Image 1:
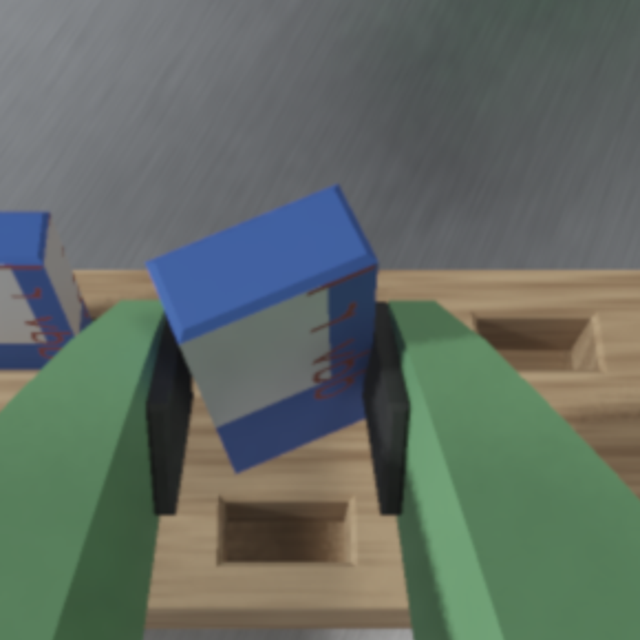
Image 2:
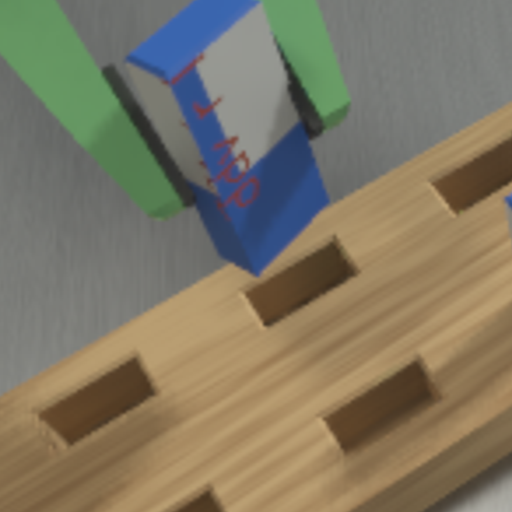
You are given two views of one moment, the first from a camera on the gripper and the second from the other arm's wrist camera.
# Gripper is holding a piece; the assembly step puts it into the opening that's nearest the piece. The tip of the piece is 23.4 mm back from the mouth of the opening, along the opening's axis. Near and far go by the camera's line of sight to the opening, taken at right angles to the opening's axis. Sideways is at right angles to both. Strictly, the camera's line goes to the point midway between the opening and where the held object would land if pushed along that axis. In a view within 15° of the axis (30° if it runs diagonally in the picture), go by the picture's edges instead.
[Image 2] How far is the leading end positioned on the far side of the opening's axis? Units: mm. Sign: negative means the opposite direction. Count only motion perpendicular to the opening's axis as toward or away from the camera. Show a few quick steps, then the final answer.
Image 2: leading end at (276, 231), opening at (299, 281)
Image 1: leading end at (289, 419), opening at (286, 530)
Let g be the gap along the axis, d the offset away from image 2's camera, and s the offset to the right in image 2
s ≈ 0.5 mm
In image 2 it looks 7.9 mm out along the axis: 0.56 g + 0.83 d = 7.9
In image 1 it looks 12.3 mm out along the axis: 0.26 g - 0.96 d + 0.05 s = 12.3
Solving: g = 23.6 mm, d = -6.4 mm
=> -6.4

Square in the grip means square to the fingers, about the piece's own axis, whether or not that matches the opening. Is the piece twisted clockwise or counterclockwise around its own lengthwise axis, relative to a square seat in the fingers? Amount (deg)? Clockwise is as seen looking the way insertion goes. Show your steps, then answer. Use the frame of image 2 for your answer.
Across its leading end, its midline runs from (242, 266) to (309, 198)
Square in the fingers, that would run from (230, 255) to (321, 208)
So it's rolled about 23° counterclockwise
=> counterclockwise, 23°

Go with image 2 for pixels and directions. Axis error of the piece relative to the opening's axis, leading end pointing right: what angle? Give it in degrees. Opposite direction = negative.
-3

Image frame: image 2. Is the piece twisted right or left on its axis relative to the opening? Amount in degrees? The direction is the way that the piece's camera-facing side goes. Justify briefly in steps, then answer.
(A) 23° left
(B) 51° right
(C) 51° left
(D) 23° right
Across its leading end, its midline runs from (242, 266) to (309, 198)
Matched to the opening, that would run from (230, 255) to (321, 208)
So it's rolled about 23° right
=> D

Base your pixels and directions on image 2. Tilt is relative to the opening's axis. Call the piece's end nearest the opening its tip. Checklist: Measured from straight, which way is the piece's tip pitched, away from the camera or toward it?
The tip is pitched 4° toward the camera.

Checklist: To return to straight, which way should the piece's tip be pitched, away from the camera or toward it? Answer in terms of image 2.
The tip should be pitched 4° away from the camera.

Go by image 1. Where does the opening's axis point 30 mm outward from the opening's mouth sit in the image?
(289, 453)

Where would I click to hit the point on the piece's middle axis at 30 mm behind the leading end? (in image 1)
(269, 311)

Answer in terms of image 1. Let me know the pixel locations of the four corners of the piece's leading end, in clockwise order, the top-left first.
(219, 421), (337, 371), (358, 417), (239, 468)

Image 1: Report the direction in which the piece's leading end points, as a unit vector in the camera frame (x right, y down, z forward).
[0.06, 0.33, 0.94]

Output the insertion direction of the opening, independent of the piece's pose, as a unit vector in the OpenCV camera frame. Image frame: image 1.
[0.00, 0.40, 0.92]

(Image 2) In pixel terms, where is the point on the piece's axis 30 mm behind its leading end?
(215, 83)

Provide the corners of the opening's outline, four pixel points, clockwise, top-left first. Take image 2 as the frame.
(242, 290), (332, 238), (356, 272), (264, 327)

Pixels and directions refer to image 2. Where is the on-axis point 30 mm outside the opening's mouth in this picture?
(243, 176)

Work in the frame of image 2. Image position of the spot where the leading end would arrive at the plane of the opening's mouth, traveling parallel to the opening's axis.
(317, 309)

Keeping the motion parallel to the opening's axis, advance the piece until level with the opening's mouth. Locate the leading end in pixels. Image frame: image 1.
(287, 483)
